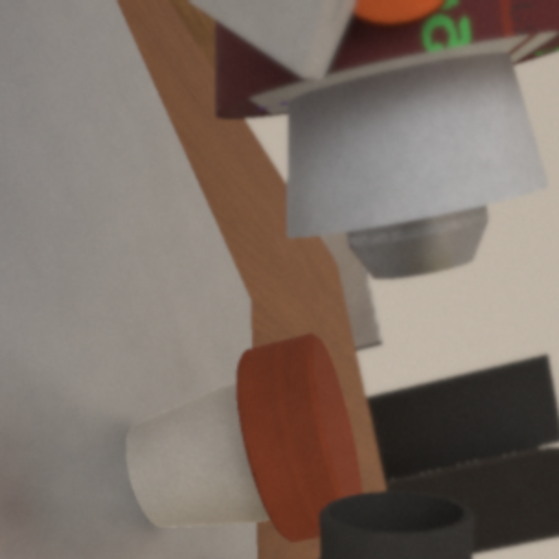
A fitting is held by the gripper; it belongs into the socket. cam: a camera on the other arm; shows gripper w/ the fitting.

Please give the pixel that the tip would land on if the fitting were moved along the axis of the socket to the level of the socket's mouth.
(417, 500)
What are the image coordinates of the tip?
(422, 268)
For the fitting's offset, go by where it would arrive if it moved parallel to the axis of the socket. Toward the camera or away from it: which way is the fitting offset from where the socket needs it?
Away
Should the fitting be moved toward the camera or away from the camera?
toward the camera
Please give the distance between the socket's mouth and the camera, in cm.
10.2 cm
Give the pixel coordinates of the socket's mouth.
(396, 510)
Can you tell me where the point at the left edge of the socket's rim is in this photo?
(329, 509)
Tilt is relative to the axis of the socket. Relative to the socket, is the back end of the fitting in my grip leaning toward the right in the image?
No
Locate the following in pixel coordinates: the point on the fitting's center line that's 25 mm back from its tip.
(390, 29)
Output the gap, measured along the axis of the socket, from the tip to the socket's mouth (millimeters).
29.8 mm
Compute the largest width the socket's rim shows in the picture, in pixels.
135 px
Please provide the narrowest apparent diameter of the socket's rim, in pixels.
39 px
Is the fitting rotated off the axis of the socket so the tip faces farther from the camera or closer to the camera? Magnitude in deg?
Farther, 7°
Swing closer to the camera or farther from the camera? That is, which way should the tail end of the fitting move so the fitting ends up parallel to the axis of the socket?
Farther
